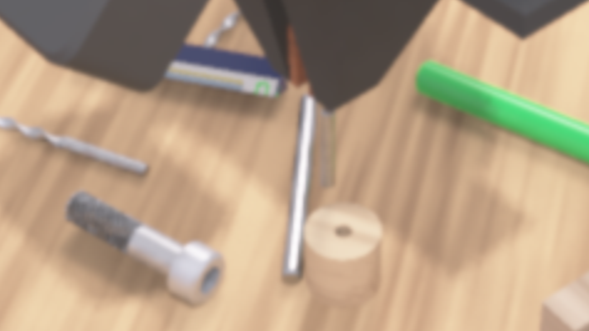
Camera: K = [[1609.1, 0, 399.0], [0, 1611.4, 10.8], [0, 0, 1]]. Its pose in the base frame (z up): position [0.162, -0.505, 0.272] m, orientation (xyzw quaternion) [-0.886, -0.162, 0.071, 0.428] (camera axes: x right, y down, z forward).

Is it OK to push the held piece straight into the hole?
No. Swing the held piece's rear end 3° away from the viewer, pivoting on its leading end. Move the held piece 3.1 mm to the right and 10.9 mm toward the viewer. Then slide it straight in.

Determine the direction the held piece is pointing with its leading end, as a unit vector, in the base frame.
[-0.04, 0.04, -1.00]

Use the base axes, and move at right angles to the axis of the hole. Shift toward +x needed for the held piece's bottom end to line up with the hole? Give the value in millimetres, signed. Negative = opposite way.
7.1

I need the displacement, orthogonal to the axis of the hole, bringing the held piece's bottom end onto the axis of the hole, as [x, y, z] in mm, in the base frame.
[7.1, -8.9, 0.0]

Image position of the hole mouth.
(343, 230)

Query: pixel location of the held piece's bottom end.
(327, 183)

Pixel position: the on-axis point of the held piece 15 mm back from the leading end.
(328, 136)

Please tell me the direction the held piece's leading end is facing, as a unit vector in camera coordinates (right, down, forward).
[-0.03, 0.75, 0.66]

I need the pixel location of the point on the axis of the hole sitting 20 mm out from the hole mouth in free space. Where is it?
(342, 164)

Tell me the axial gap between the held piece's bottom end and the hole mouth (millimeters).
3.5

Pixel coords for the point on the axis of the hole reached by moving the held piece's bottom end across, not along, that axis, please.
(342, 219)

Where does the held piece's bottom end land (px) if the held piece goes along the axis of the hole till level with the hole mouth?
(328, 195)
